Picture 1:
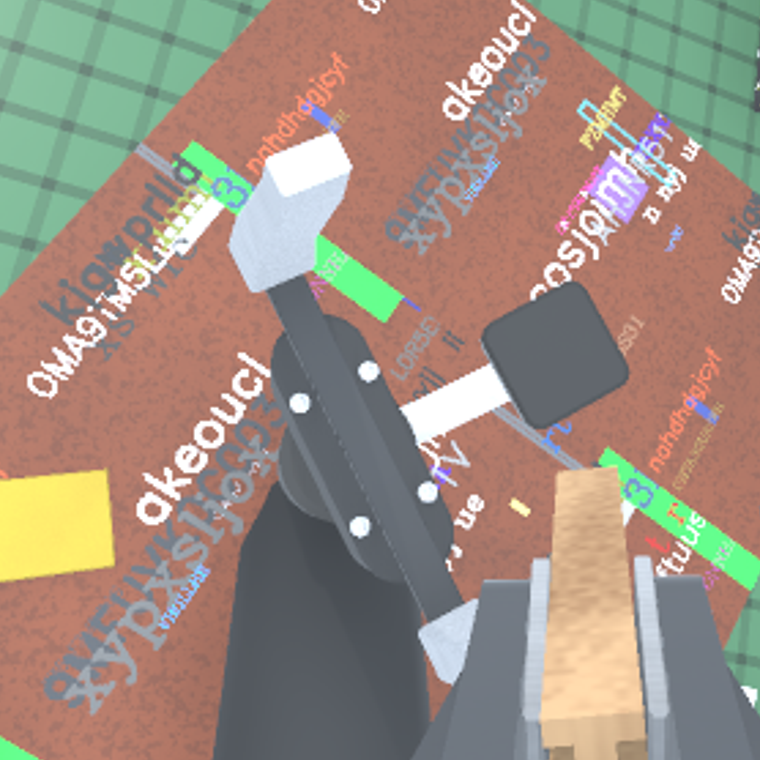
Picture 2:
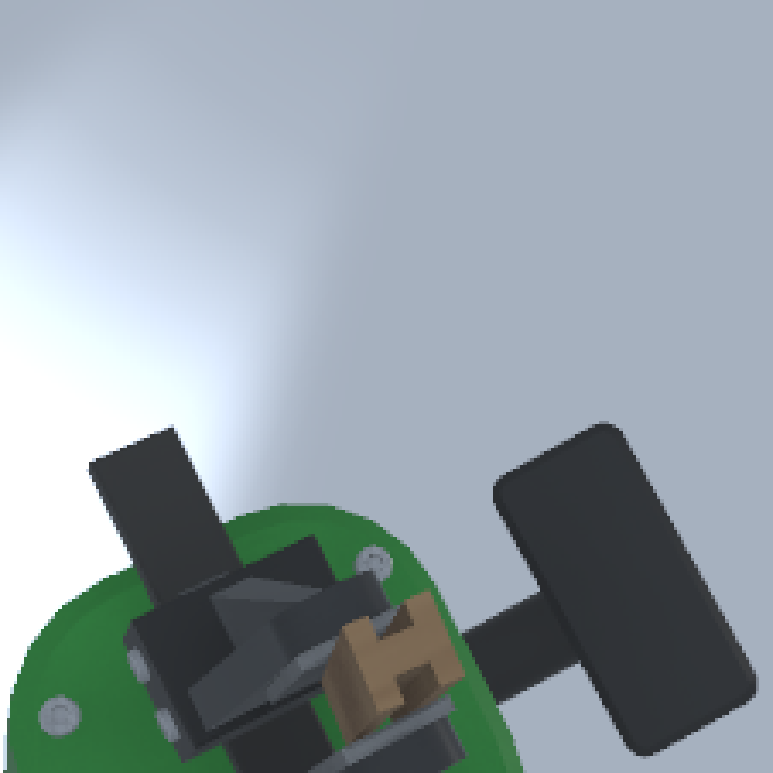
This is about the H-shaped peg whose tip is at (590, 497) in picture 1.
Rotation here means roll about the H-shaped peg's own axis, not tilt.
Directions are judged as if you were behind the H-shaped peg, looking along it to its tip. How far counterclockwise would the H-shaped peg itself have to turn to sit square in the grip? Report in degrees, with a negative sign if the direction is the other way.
-4
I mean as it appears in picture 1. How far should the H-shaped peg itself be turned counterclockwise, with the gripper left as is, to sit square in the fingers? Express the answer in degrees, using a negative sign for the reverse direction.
-4
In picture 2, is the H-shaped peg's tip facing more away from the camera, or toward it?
toward
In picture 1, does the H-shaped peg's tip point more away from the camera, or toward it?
away
